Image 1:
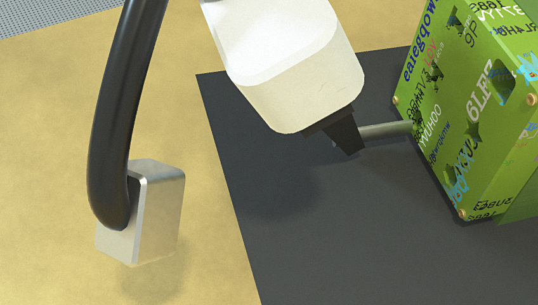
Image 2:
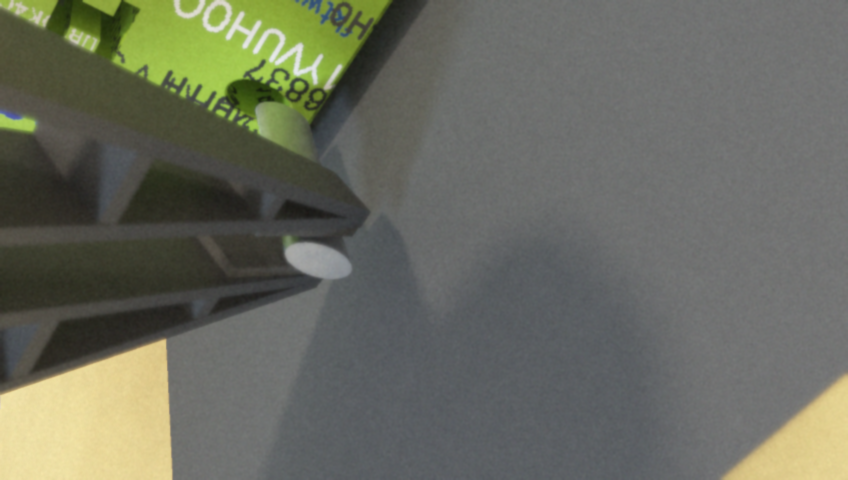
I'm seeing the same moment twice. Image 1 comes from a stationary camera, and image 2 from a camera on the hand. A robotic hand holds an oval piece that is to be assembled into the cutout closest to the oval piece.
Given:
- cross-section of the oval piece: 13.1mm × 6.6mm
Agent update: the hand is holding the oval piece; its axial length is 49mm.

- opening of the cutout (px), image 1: [416, 120]
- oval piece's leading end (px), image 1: [409, 127]
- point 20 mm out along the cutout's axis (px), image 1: [386, 125]
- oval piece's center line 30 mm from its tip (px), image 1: [364, 134]
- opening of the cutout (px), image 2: [259, 101]
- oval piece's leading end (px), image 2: [283, 119]
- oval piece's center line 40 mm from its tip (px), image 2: [311, 229]
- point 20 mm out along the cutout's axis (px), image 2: [272, 149]
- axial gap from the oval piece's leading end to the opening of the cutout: 3.4 mm
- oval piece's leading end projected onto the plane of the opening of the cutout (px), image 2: [280, 111]
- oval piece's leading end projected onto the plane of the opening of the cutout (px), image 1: [414, 126]

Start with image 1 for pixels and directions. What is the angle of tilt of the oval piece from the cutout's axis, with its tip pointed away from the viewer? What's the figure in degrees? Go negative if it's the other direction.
0

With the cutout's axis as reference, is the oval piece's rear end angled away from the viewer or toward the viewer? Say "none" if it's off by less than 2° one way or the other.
none

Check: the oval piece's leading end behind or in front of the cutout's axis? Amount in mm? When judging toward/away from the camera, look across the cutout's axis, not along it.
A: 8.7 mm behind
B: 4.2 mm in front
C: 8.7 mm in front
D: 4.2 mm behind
D

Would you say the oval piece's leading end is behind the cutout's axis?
yes

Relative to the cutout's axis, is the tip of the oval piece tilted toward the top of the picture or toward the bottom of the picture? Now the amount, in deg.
down, 2°

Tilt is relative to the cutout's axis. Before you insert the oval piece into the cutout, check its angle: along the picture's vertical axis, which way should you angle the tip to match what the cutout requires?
Up

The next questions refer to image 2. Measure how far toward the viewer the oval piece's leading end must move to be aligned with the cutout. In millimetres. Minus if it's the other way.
3.7
